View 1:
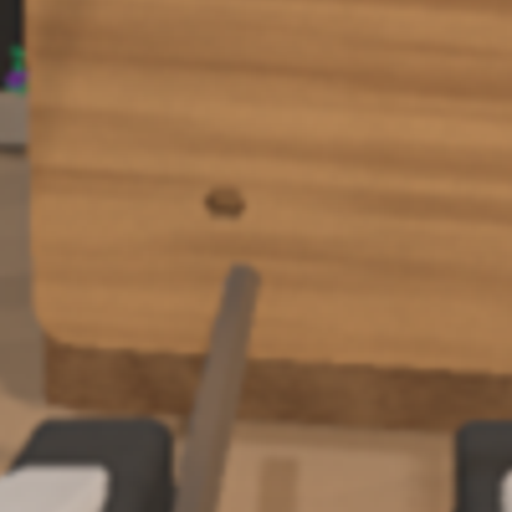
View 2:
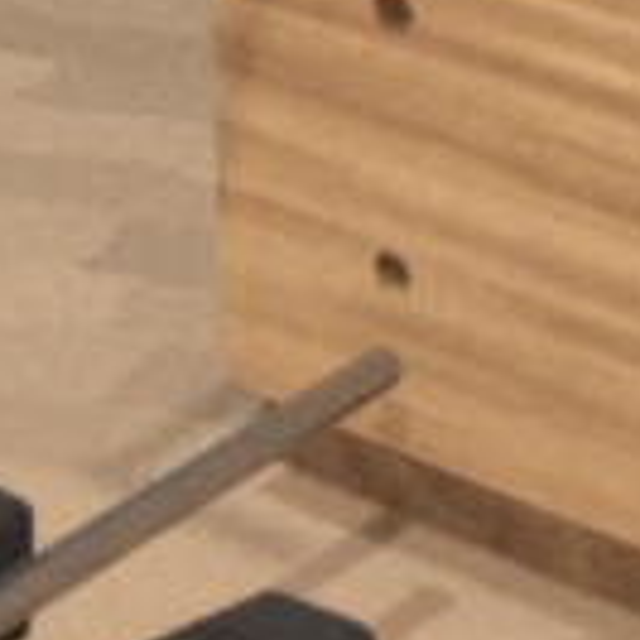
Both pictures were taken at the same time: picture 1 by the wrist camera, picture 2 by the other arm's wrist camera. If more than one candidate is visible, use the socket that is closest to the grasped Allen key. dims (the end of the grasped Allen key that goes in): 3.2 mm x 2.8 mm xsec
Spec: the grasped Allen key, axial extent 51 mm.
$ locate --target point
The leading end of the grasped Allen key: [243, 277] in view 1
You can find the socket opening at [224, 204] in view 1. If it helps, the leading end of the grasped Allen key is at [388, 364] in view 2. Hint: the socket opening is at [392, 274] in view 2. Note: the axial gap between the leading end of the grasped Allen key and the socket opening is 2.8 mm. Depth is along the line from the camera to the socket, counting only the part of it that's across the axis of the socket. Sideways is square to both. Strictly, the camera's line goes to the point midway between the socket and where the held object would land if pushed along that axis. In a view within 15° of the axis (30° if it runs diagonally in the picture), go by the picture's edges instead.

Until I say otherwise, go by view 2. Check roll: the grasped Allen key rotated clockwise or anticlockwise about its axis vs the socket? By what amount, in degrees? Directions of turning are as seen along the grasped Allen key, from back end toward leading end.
Unclear from this view: probably between 4° anticlockwise and 38° anticlockwise. I'd look again from closer, or from another side.
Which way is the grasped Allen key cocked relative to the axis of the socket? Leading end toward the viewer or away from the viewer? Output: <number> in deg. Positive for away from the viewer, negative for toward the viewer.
0
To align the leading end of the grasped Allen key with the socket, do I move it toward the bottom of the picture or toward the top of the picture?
up
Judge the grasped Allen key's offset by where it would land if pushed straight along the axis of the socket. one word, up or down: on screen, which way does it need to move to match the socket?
up
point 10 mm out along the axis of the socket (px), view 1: [213, 249]
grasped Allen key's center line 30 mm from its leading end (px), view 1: [205, 455]
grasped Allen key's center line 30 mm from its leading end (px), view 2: [90, 549]
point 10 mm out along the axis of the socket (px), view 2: [300, 328]
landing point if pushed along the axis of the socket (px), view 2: [413, 349]
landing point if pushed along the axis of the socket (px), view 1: [245, 264]
